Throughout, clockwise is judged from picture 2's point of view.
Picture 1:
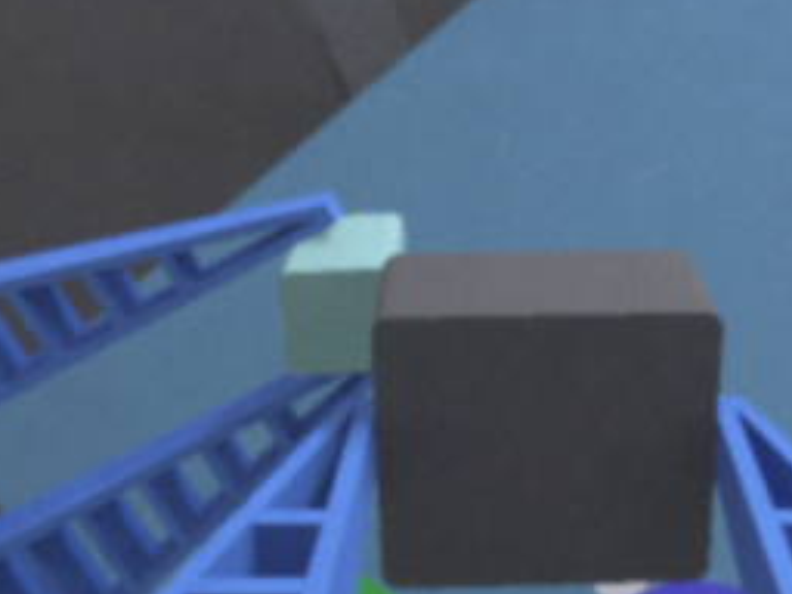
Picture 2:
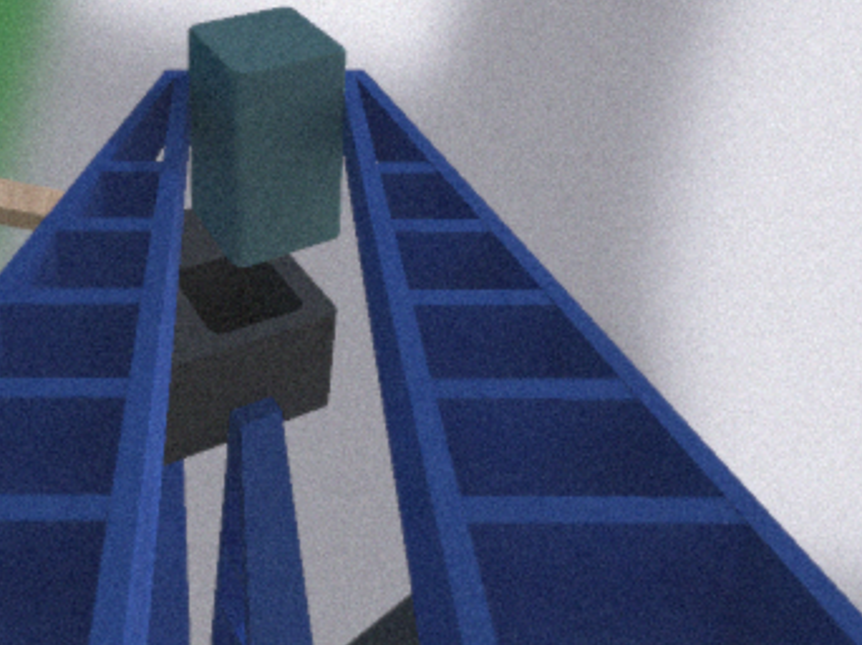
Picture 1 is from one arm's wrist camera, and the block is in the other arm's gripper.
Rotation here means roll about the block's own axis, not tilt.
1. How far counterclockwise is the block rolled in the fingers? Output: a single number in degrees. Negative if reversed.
26

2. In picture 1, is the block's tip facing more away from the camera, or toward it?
toward
